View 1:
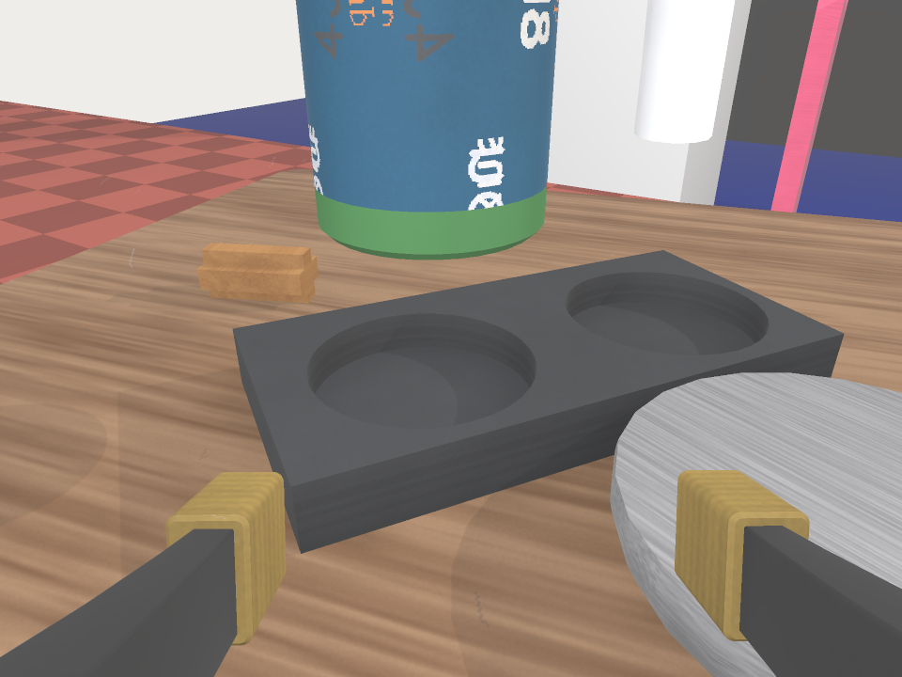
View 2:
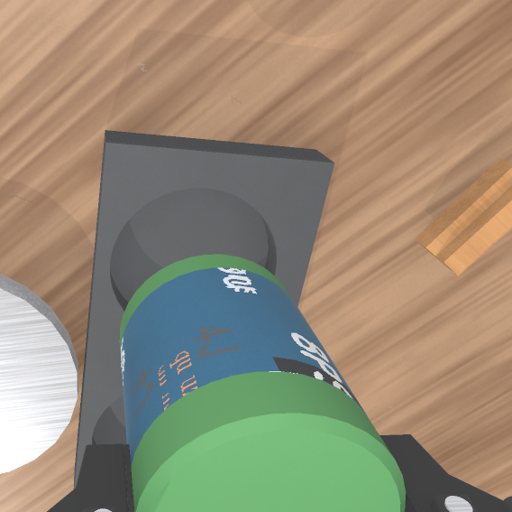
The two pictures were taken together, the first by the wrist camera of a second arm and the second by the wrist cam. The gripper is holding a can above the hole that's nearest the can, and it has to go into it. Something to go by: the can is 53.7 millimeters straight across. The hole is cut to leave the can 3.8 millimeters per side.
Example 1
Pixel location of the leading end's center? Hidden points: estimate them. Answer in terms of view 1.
(432, 223)
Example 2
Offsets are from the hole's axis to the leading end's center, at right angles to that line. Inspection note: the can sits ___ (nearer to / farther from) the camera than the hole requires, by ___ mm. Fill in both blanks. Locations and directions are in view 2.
Farther from, 1.9 mm
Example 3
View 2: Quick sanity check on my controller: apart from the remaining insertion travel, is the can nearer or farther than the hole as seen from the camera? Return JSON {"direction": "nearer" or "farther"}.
{"direction": "farther"}
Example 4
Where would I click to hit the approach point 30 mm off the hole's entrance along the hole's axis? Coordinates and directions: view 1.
(419, 256)
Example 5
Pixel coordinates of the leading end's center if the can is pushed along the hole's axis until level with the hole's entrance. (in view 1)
(434, 362)
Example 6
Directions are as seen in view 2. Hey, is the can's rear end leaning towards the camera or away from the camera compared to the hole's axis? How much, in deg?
0°
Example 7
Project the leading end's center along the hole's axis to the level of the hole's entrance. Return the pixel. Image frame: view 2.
(187, 274)
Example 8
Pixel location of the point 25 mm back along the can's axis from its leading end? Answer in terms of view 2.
(223, 381)
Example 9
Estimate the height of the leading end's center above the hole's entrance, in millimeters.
38.5 mm
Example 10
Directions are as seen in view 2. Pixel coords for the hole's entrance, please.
(193, 268)
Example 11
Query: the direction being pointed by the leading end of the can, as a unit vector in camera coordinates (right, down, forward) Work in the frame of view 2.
[-0.04, -0.41, 0.91]
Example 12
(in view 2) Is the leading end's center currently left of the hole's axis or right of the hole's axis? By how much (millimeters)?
Left, 2.7 mm
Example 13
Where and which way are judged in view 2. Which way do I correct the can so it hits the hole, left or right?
right
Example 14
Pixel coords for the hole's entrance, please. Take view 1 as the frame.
(422, 362)
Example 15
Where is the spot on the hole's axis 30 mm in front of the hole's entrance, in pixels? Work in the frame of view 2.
(208, 309)
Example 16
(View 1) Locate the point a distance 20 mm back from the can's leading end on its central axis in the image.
(430, 138)
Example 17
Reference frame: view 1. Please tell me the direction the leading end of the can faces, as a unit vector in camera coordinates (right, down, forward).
[0.00, 0.88, 0.47]
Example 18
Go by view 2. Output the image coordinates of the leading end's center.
(206, 331)
